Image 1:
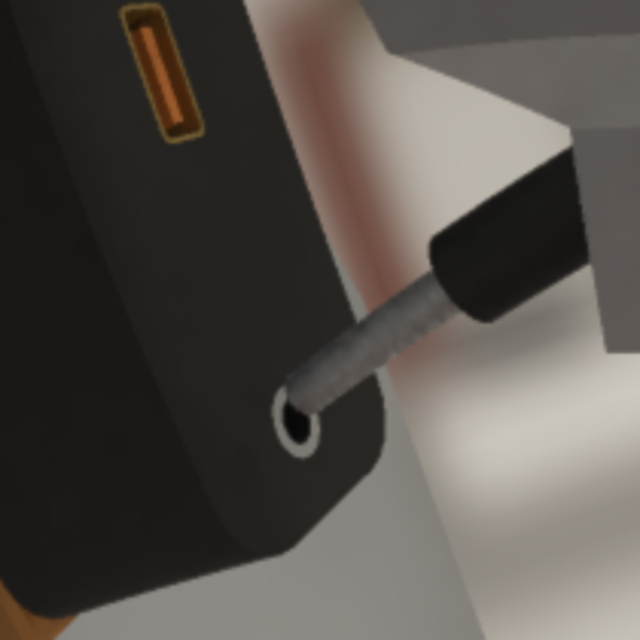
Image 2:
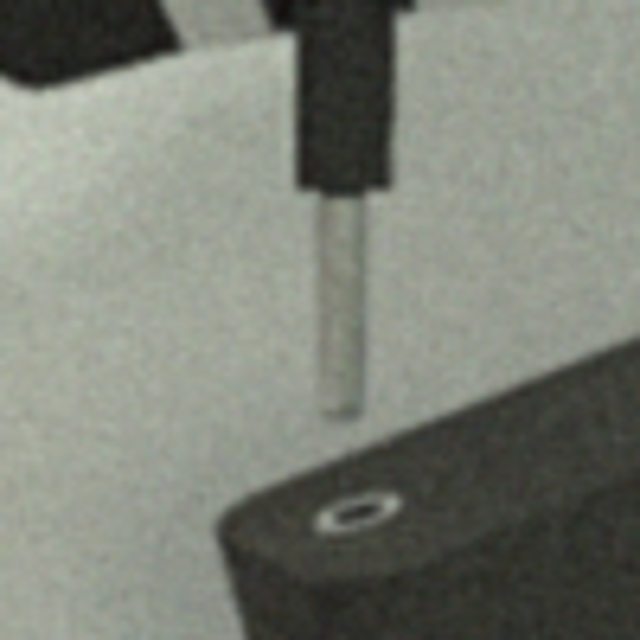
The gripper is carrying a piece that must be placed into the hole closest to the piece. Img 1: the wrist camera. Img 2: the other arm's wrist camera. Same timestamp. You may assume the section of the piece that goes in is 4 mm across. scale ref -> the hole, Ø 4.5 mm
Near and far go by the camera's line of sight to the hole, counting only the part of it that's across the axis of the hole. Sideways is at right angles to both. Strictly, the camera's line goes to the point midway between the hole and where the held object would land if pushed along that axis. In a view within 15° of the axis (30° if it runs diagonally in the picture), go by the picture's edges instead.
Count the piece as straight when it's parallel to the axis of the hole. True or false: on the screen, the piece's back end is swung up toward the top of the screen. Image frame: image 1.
True

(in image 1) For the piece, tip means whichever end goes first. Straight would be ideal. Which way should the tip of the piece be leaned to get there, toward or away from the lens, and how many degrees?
Toward the lens, 4°

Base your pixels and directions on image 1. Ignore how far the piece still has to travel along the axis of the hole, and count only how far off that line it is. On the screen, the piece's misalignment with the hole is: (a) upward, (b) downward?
(a) upward

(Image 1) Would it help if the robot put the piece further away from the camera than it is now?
Yes
